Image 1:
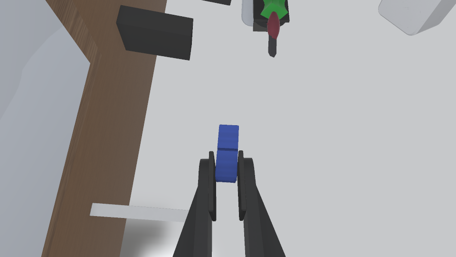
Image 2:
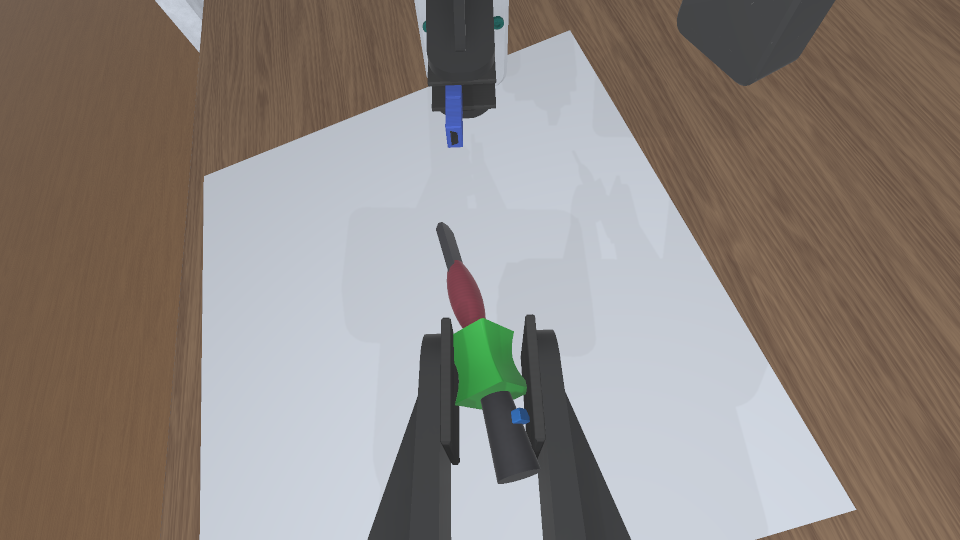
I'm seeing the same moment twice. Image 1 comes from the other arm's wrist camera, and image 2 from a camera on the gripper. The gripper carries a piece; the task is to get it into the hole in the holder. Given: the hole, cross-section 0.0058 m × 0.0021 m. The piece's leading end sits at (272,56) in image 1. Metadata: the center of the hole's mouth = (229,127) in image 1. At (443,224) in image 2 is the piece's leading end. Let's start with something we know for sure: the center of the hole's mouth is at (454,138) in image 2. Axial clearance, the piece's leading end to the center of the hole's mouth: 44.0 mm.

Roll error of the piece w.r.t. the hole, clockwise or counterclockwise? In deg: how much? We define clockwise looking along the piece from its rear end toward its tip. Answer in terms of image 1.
Counterclockwise, 32°

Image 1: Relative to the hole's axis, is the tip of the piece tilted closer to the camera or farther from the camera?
Farther

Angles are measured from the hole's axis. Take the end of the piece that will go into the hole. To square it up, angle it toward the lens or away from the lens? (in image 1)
Toward the lens

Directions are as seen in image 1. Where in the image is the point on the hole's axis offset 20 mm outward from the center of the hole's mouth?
(231,90)

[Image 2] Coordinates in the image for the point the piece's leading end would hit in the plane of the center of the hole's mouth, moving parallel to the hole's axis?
(444,80)

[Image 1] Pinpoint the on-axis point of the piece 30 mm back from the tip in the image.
(274,7)

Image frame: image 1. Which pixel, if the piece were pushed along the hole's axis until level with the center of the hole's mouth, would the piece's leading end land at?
(275,130)

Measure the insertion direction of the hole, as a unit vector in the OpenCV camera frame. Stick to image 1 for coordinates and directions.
[-0.06, 0.88, -0.48]

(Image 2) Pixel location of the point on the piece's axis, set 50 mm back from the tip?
(516,467)

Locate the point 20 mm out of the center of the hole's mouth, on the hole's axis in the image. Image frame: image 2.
(454,193)

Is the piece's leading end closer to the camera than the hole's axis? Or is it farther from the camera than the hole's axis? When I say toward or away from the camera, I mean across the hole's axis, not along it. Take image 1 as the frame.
Farther

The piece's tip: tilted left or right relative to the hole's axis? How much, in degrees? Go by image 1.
Left, 3°

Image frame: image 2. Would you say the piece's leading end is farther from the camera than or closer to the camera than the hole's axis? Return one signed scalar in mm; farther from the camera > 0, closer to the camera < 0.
-20
